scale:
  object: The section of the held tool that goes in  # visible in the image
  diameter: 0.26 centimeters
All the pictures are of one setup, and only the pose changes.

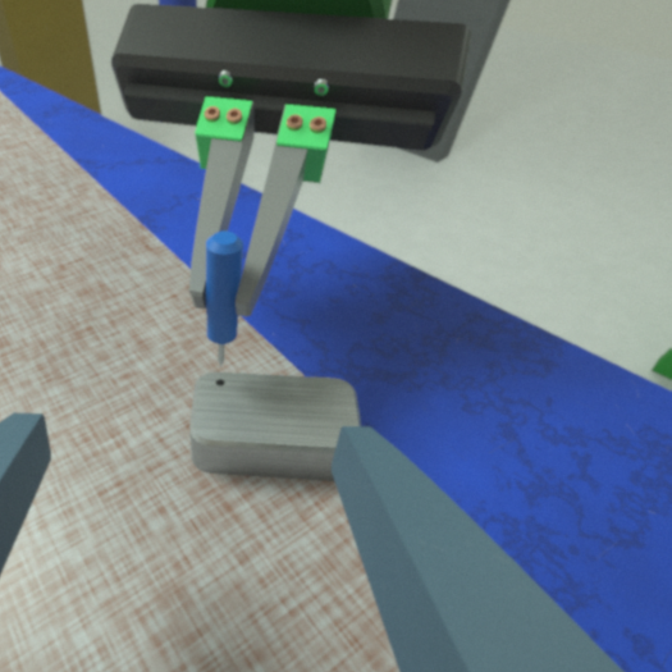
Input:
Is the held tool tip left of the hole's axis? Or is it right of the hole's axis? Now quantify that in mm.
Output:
0 mm

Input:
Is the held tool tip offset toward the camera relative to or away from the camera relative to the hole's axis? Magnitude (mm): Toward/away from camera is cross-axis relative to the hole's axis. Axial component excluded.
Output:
0 mm

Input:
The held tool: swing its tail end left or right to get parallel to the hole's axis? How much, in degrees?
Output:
0 degrees
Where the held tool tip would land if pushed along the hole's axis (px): (220, 382)

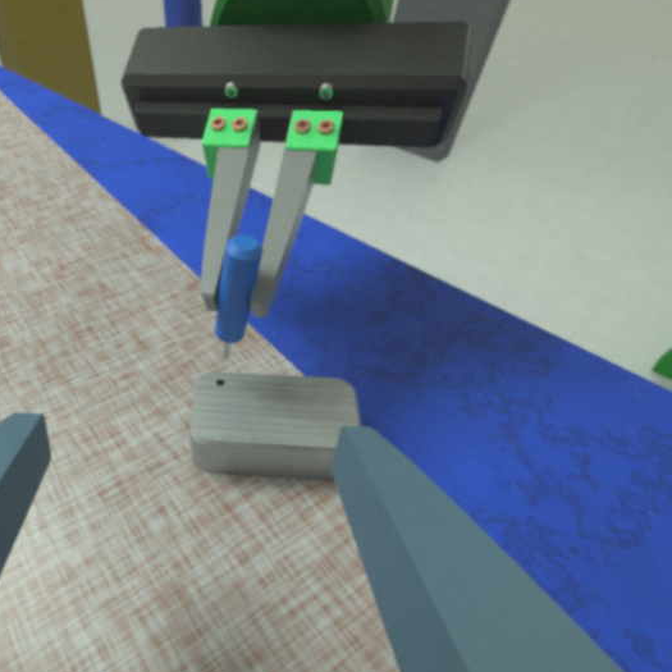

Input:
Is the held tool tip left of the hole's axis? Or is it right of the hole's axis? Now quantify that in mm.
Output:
Right, 1 mm

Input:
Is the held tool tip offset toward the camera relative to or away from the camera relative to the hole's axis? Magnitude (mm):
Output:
Away, 3 mm

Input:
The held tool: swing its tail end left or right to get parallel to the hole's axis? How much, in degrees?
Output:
Left, 5 degrees
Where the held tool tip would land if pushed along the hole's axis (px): (223, 377)

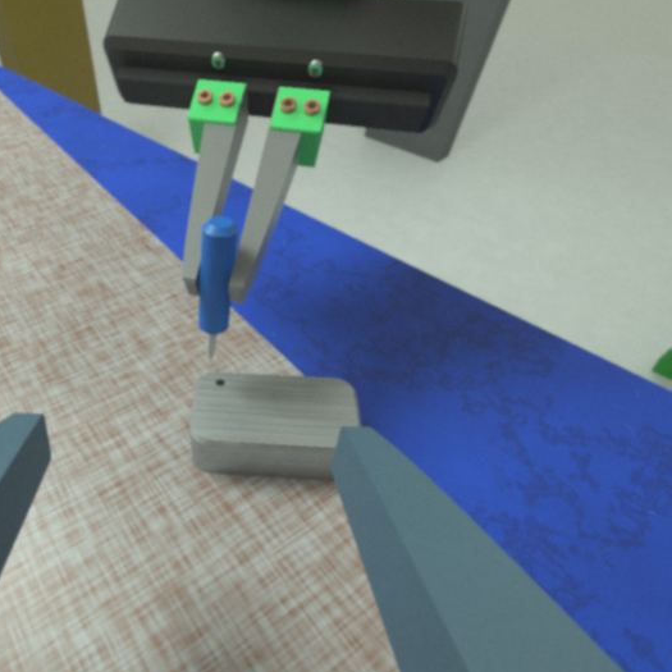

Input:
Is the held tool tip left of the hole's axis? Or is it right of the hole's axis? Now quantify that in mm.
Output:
Left, 4 mm

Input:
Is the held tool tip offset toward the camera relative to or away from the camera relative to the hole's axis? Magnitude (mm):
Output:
Away, 1 mm

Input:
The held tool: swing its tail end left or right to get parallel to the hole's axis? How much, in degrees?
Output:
Left, 3 degrees
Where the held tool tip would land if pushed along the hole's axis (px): (210, 380)

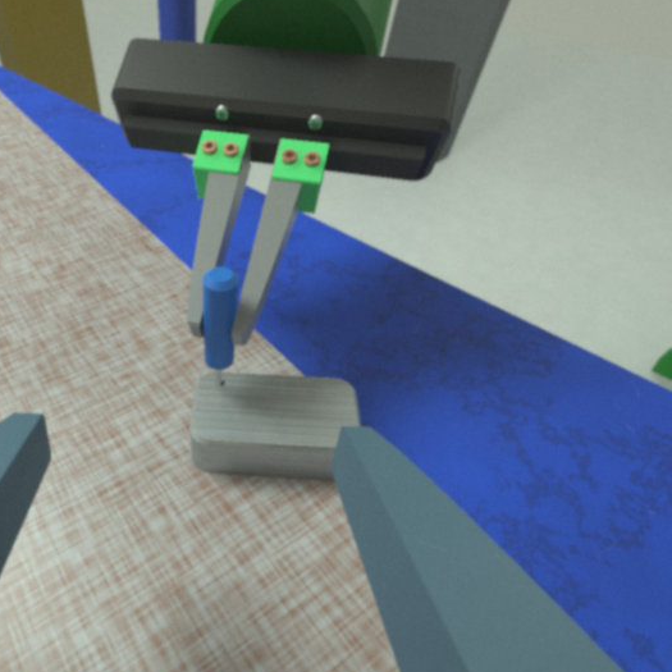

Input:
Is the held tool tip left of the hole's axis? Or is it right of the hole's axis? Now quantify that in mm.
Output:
Left, 1 mm

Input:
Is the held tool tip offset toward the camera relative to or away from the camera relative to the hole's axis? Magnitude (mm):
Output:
Toward, 3 mm

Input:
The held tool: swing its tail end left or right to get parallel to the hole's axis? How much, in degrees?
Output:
0 degrees
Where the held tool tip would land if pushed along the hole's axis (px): (218, 388)

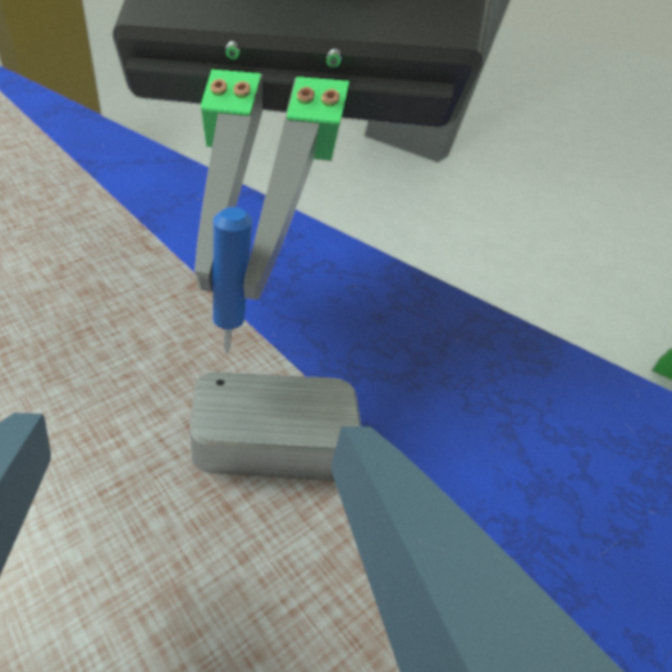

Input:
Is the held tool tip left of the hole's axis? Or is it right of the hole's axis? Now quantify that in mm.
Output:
Right, 2 mm

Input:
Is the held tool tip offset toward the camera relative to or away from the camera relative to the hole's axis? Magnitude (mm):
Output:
Toward, 2 mm

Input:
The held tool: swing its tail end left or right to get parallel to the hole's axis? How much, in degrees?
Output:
0 degrees
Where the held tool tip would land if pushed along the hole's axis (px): (225, 385)

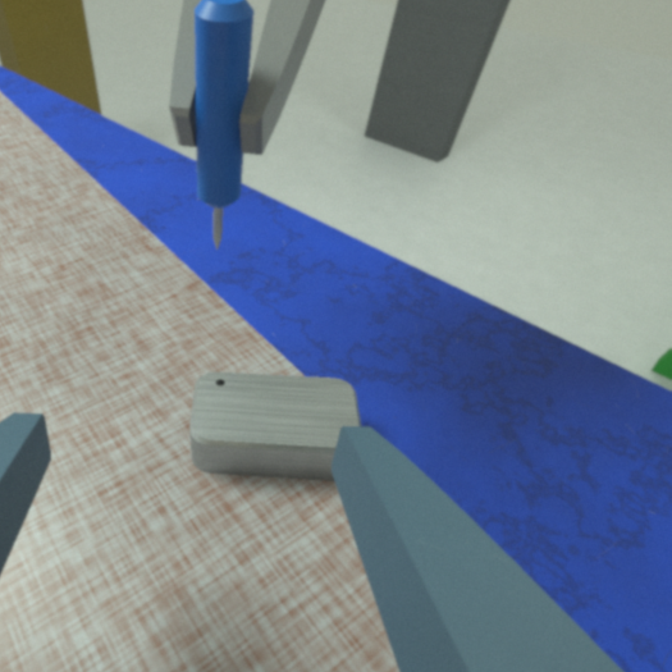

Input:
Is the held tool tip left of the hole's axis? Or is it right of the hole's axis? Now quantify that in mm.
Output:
Left, 2 mm

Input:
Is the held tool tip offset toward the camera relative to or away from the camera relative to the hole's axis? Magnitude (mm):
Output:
Toward, 6 mm

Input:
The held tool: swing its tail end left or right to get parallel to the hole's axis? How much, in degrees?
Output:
Left, 1 degree
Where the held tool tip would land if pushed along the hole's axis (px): (214, 394)

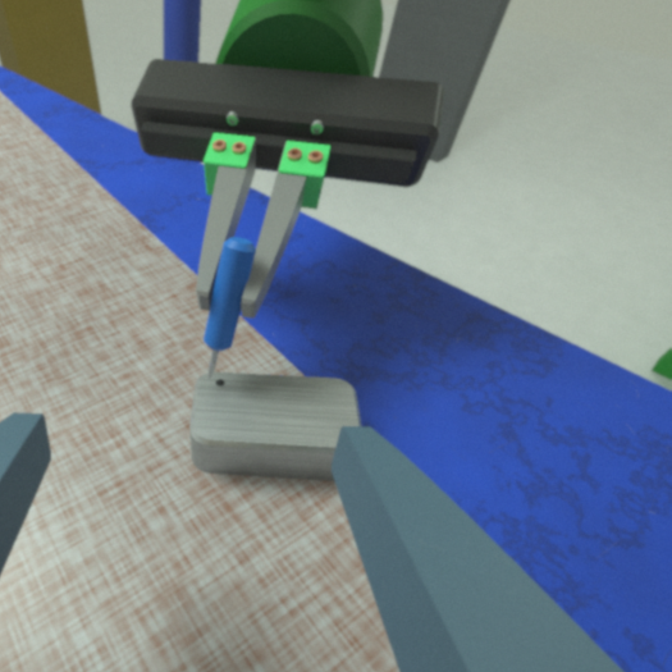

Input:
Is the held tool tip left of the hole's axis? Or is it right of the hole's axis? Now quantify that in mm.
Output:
Left, 5 mm

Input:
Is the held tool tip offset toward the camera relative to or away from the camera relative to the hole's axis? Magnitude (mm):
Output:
Toward, 2 mm

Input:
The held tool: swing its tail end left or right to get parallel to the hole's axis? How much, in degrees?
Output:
Left, 11 degrees
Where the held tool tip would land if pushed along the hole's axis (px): (208, 385)

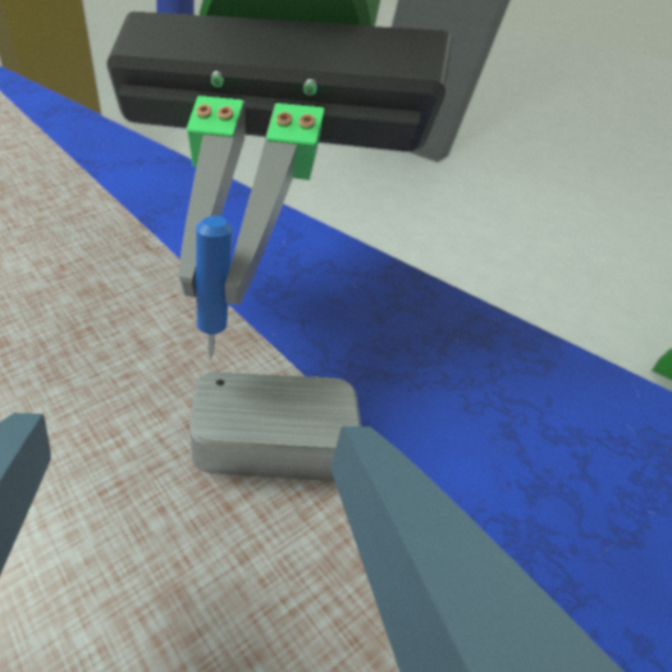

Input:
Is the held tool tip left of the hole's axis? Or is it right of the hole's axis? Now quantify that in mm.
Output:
Left, 4 mm

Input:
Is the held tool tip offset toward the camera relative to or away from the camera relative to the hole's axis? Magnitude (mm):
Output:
Away, 1 mm

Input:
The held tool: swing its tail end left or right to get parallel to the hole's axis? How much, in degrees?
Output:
Left, 1 degree
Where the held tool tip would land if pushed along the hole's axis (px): (210, 381)
